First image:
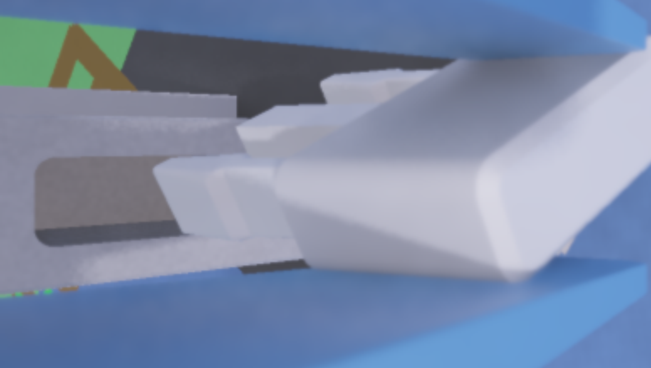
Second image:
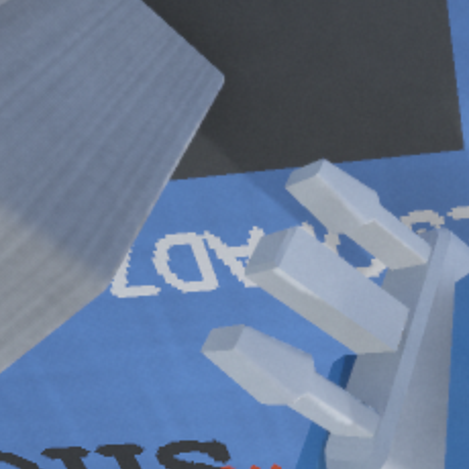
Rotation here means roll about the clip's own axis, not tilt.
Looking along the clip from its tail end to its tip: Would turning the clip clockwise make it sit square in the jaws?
Yes

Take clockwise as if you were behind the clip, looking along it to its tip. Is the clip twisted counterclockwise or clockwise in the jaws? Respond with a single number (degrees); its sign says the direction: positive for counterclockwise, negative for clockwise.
26

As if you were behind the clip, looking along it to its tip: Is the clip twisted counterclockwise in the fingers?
Yes
